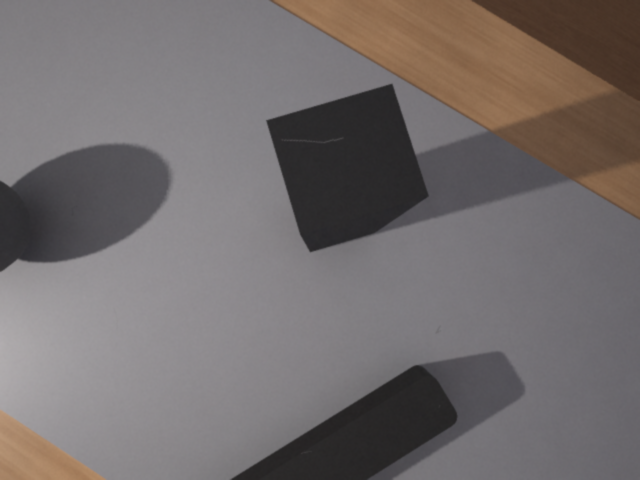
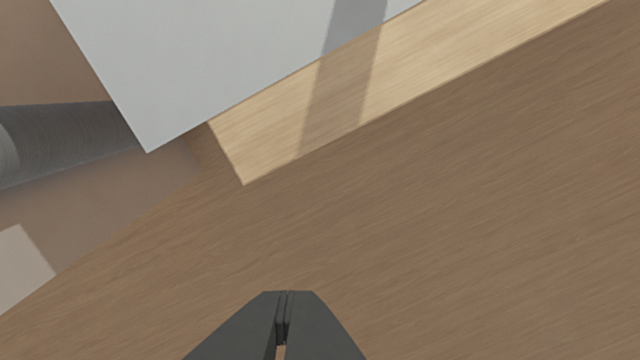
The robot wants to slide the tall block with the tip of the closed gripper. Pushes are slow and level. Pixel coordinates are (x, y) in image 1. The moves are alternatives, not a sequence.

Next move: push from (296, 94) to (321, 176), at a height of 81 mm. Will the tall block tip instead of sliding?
Yes.

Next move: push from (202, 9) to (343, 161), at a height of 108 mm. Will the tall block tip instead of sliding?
Yes
